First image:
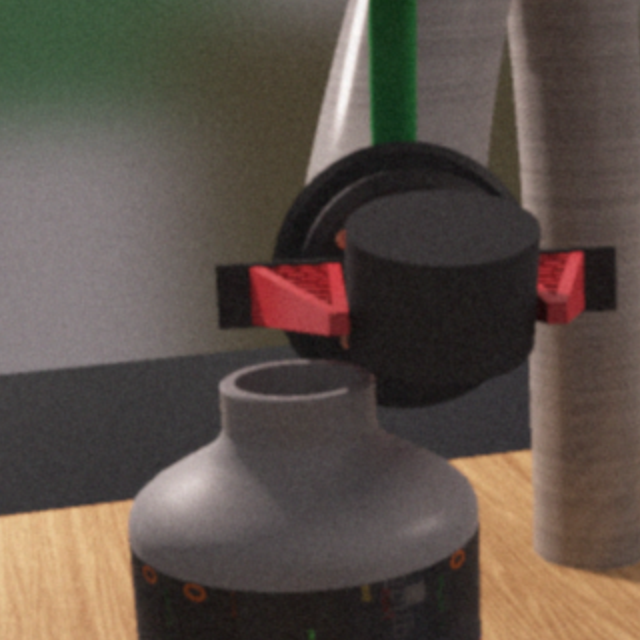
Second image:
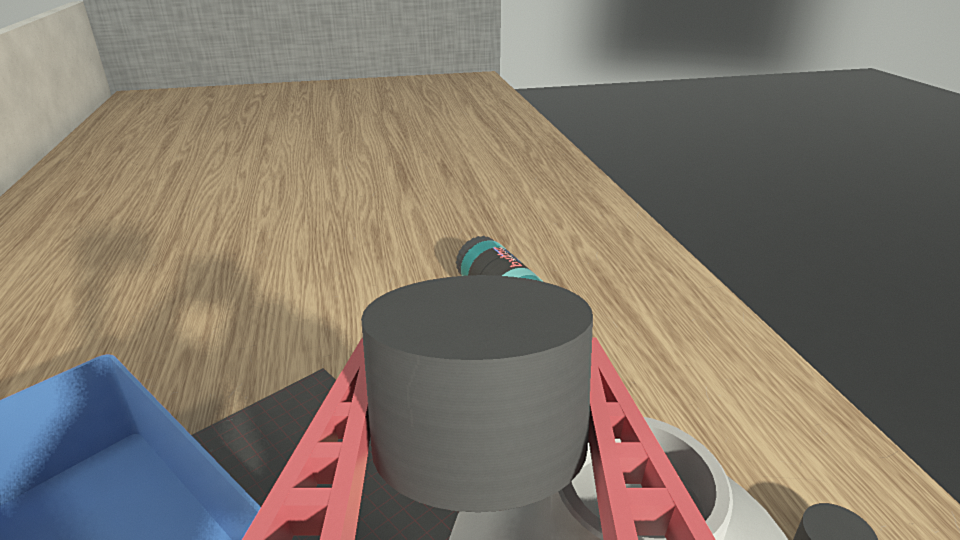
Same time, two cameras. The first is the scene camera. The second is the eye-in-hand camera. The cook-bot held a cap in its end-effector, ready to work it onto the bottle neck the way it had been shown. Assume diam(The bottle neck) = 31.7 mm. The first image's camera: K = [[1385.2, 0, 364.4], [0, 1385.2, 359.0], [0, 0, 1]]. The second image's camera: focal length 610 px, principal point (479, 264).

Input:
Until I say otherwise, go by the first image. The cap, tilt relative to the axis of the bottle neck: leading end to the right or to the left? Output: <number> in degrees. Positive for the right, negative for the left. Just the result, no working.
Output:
-1
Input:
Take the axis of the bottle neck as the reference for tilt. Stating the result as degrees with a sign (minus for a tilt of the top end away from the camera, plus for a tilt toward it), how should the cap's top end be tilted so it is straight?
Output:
-14°
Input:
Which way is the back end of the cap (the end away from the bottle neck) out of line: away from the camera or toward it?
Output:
Toward it
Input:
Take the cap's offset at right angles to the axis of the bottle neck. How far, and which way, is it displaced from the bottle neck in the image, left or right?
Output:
29.5 mm right
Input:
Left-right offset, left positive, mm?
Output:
-29.5 mm
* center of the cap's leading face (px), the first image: (440, 340)
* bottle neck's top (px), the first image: (297, 378)
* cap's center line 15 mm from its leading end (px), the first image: (441, 272)
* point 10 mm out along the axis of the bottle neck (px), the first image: (294, 331)
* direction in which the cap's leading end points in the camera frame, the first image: [0.01, 0.88, 0.47]
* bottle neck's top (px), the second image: (641, 474)
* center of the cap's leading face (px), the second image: (479, 441)
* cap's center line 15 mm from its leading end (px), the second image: (478, 364)
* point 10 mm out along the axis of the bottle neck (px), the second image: (649, 435)
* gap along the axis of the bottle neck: 7.0 mm
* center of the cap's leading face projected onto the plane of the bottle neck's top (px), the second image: (479, 468)
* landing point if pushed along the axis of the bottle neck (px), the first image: (441, 373)
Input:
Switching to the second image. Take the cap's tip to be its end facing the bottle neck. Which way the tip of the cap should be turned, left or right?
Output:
It should be turned to the left.
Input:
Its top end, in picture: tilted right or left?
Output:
left
